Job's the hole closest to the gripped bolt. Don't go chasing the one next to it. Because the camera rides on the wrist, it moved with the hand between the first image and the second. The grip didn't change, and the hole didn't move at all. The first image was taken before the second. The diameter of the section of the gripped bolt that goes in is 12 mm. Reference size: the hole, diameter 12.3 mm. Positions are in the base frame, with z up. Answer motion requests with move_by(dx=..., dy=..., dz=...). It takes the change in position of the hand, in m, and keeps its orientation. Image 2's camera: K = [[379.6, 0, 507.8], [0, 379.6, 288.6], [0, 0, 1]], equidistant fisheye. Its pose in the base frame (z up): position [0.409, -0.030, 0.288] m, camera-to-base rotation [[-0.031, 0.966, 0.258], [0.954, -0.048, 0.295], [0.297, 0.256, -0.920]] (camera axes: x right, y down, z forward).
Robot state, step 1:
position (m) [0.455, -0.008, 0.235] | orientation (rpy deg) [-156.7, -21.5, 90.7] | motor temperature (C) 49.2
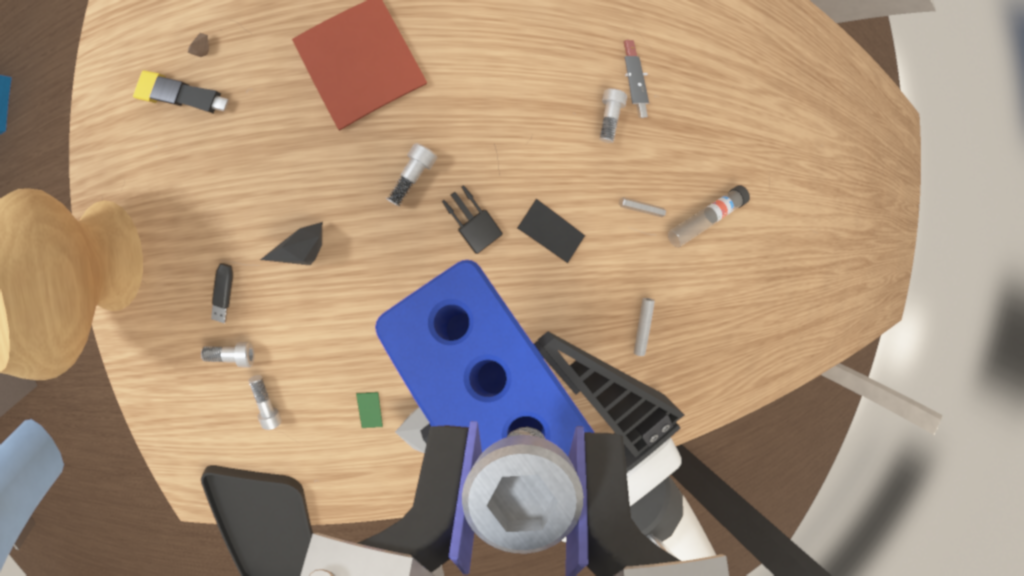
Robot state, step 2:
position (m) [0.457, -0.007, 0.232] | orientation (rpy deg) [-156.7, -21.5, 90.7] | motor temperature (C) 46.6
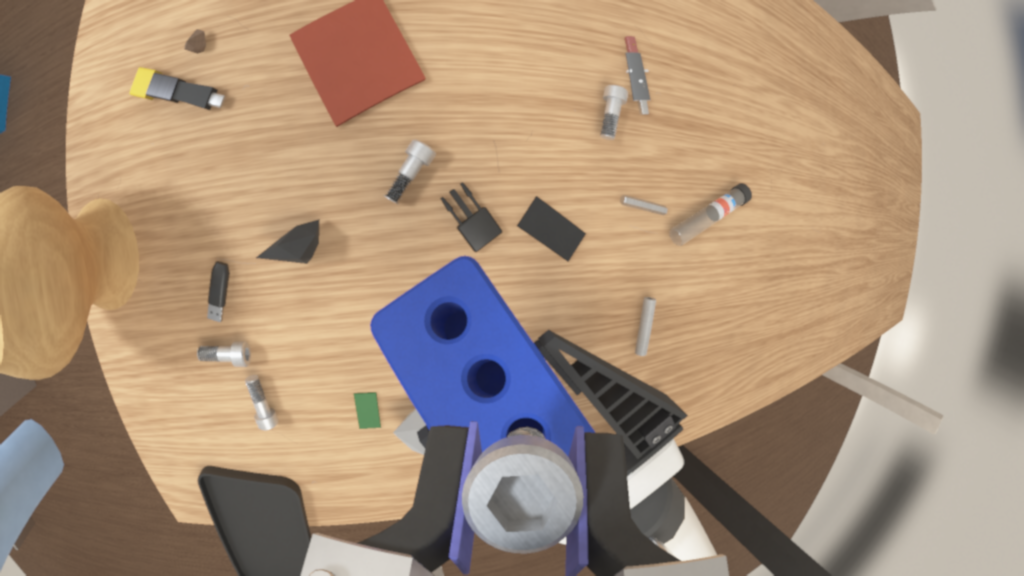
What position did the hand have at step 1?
[0.455, -0.008, 0.235]

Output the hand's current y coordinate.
-0.007

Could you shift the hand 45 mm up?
move_by(dx=0.000, dy=0.000, dz=0.045)

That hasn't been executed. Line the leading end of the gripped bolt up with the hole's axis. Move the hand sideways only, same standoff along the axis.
move_by(dx=0.000, dy=0.000, dz=0.000)
